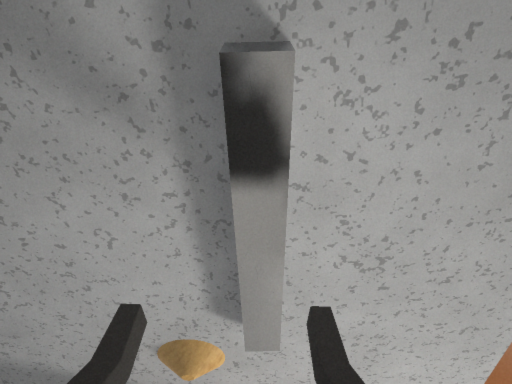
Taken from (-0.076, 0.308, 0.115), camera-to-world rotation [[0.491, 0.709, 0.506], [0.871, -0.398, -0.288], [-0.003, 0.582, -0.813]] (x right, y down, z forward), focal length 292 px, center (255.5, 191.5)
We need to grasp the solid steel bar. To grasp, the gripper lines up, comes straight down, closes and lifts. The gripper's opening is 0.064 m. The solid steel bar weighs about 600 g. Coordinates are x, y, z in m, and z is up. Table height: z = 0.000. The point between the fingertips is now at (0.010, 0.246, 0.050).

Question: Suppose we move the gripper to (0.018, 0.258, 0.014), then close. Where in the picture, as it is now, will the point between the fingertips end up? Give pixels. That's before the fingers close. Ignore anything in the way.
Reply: (261, 248)

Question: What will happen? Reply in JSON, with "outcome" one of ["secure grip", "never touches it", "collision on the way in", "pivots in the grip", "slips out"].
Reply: {"outcome": "secure grip"}

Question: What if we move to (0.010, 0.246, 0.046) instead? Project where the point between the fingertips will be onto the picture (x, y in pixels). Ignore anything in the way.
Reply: (227, 305)

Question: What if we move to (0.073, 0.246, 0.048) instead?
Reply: (294, 371)

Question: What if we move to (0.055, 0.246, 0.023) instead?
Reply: (275, 308)

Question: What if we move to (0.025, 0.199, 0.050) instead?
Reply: (157, 359)

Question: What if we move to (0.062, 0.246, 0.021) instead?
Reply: (281, 312)

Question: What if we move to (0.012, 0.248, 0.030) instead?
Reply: (236, 274)

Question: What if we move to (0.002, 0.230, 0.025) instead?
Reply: (191, 266)

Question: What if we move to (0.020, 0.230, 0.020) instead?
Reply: (215, 278)
